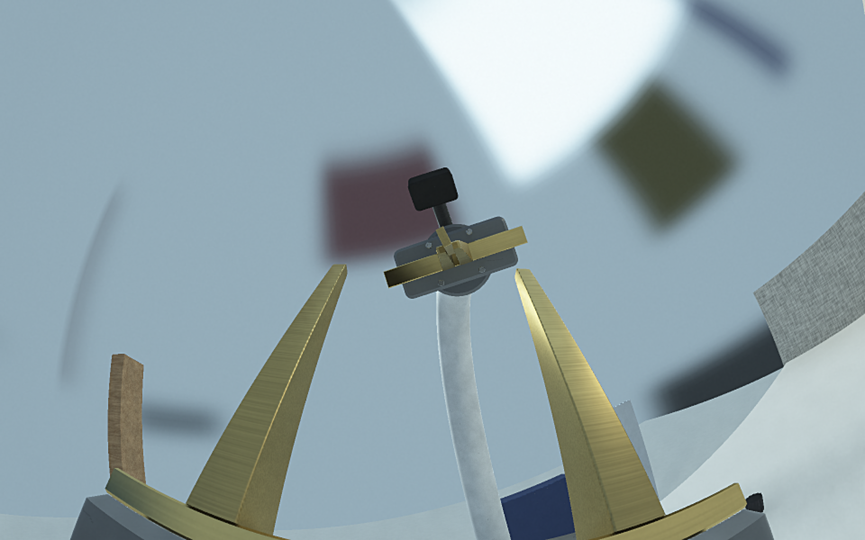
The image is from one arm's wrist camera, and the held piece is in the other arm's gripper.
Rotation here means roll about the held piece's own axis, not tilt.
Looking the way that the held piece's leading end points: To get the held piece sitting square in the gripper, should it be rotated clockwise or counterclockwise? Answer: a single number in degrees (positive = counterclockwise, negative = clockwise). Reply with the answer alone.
+8
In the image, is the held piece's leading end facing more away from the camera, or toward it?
Toward
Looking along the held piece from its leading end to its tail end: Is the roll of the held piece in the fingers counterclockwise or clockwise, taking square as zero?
Counterclockwise
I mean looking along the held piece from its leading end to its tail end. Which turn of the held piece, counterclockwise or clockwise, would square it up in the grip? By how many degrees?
Clockwise, 8 degrees
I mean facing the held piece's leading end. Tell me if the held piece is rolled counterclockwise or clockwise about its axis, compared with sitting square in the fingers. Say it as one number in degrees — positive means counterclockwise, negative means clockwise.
+8
